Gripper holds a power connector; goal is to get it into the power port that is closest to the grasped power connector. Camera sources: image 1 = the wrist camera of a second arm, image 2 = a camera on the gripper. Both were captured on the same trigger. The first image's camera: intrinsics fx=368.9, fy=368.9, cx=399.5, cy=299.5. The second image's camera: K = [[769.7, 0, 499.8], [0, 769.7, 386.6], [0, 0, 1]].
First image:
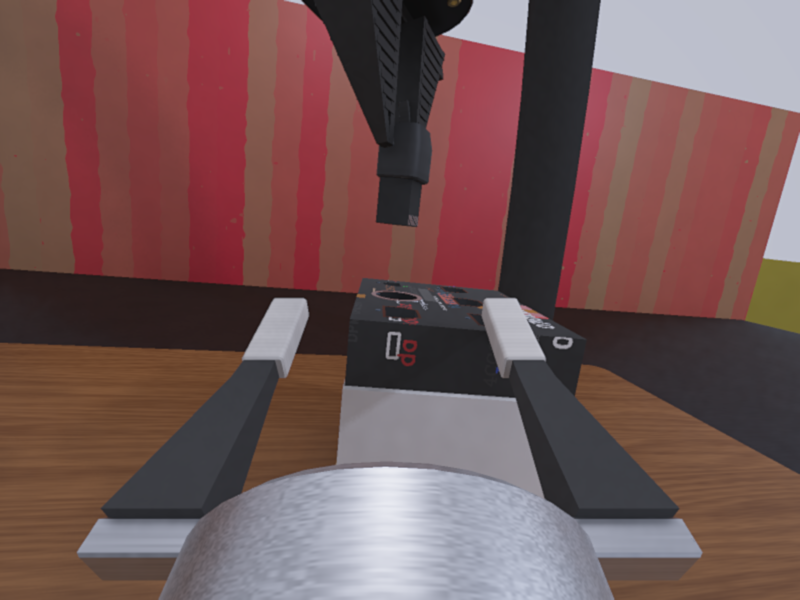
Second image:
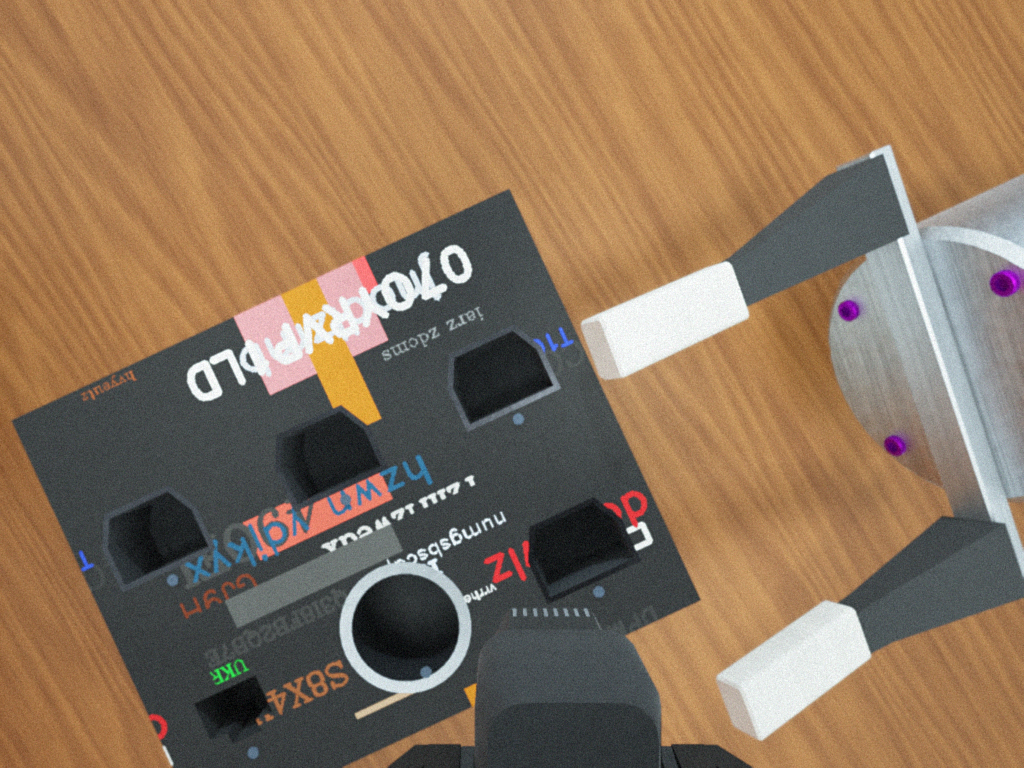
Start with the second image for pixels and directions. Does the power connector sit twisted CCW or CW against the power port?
It sits twisted 25° CW.
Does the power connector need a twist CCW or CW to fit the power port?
It needs a 25° twist CCW.
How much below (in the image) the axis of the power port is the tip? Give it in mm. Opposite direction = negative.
8
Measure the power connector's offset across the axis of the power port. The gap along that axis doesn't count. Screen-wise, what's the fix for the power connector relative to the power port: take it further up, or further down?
Take it further up on the screen.
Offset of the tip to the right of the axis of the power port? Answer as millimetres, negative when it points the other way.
-7
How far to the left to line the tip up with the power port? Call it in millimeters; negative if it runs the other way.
-7
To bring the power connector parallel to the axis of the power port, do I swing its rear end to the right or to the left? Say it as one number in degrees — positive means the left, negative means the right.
0
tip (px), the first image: (398, 225)
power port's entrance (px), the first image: (401, 312)
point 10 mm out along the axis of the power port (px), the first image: (404, 286)
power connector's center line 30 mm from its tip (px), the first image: (406, 143)
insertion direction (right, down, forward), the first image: [-0.10, 0.98, 0.19]
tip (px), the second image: (549, 650)
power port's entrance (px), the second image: (578, 547)
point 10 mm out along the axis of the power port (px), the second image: (584, 559)
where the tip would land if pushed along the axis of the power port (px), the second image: (538, 589)
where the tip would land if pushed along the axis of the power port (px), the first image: (390, 306)
